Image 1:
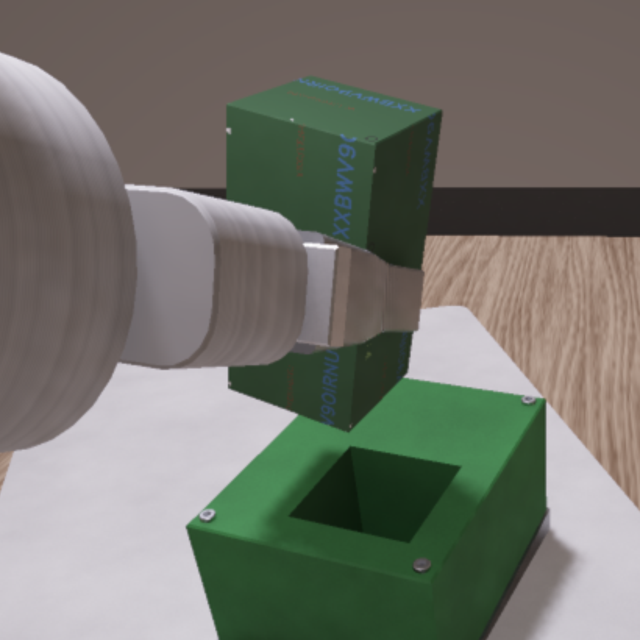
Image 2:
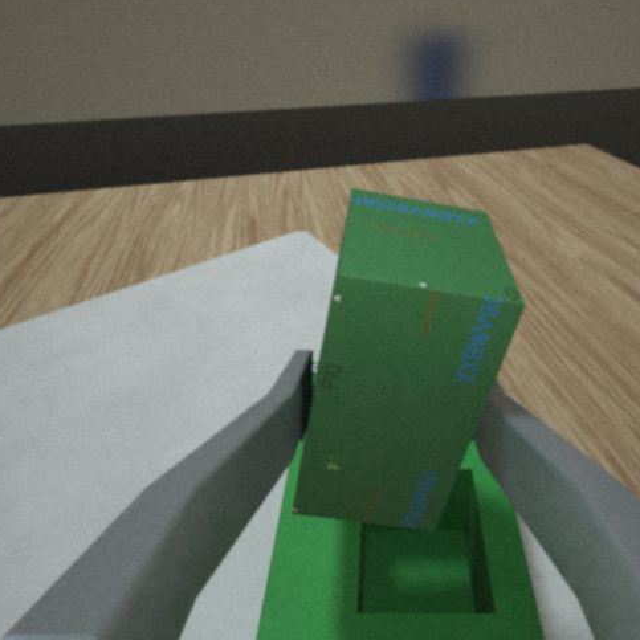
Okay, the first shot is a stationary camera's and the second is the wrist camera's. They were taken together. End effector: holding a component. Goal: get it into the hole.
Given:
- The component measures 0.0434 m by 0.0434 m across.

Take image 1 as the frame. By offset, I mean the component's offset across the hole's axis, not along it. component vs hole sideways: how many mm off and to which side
13.1 mm, left
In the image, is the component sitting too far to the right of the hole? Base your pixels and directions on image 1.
No
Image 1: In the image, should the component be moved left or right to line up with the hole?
Right
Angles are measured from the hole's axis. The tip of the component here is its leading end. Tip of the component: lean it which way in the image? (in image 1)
Right
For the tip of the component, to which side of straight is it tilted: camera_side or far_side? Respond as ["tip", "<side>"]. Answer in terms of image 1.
["tip", "far_side"]
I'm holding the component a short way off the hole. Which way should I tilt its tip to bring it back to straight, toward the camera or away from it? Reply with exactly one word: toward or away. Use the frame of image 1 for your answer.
toward
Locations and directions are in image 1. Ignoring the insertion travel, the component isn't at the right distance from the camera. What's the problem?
It's too far from the camera.
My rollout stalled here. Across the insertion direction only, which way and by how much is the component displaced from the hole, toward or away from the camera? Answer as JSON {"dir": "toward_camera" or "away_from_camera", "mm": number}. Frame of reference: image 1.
{"dir": "away_from_camera", "mm": 16.1}
